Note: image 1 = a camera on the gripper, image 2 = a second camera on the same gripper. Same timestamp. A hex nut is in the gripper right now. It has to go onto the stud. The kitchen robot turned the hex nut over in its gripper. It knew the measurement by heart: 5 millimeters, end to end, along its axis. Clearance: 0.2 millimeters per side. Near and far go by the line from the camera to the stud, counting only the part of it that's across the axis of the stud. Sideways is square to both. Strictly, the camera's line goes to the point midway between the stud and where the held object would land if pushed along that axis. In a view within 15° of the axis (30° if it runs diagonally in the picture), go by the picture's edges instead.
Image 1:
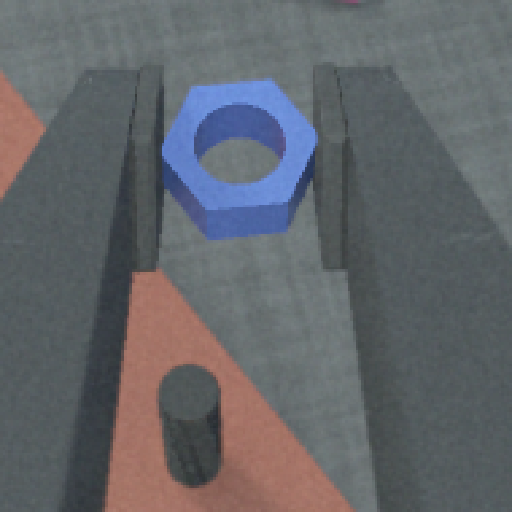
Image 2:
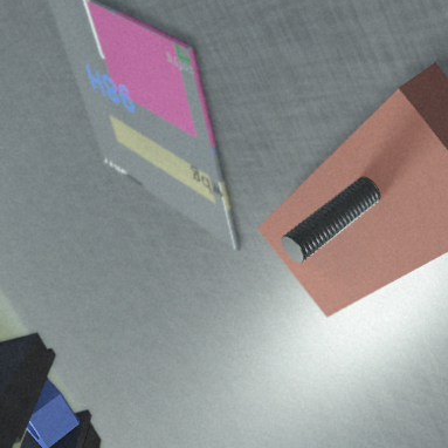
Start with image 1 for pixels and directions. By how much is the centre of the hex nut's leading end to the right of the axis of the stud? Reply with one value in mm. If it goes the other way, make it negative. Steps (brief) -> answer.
Leading end at (239, 177), stud at (188, 392)
Gap along the axis ≈ 44.1 mm
Pushed straight on, it lands at (241, 391)
Its miss has a component of 52.6 px to the right
Scale that way ≈ 10.79 px/mm
Offset = 52.6 / 10.79 = 4.9 mm
Final answer: 4.9
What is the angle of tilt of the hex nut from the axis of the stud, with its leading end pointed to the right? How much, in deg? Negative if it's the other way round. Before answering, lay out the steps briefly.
Leading end at (239, 177)
10 mm back along its center line: (239, 109)
If it were straight, that would be at (239, 109)
The difference has a component of 0.0 px to the right
At about 15.08 px/mm, that's 0.0 / 15.08 = 0.0 mm
Its back end leans asin(0.0 / 10) = 0° that way
Final answer: 0
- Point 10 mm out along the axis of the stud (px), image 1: (185, 352)
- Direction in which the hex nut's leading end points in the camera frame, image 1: [-0.01, 0.45, 0.90]
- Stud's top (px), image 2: (292, 249)
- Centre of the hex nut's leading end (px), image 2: (58, 397)
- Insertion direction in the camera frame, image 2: [0.66, -0.50, 0.56]
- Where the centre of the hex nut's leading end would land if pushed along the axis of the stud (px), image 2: (283, 227)
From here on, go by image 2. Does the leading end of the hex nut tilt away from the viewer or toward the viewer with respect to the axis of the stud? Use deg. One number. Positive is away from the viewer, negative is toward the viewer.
0
